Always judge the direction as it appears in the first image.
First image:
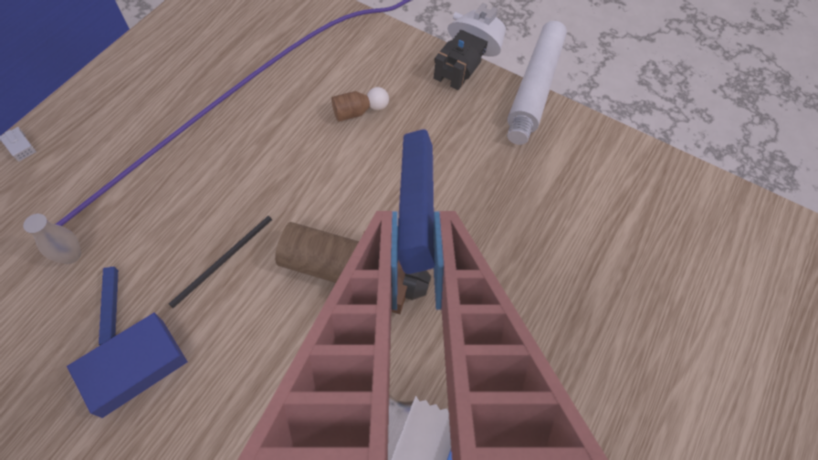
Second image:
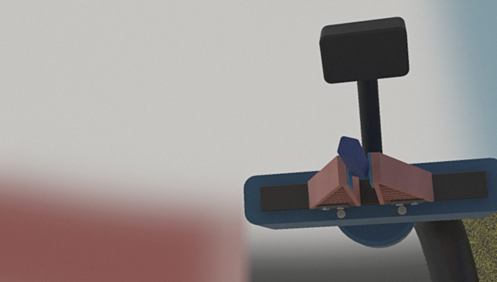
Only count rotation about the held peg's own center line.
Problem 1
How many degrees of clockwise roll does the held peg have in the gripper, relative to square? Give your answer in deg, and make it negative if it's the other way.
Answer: -18
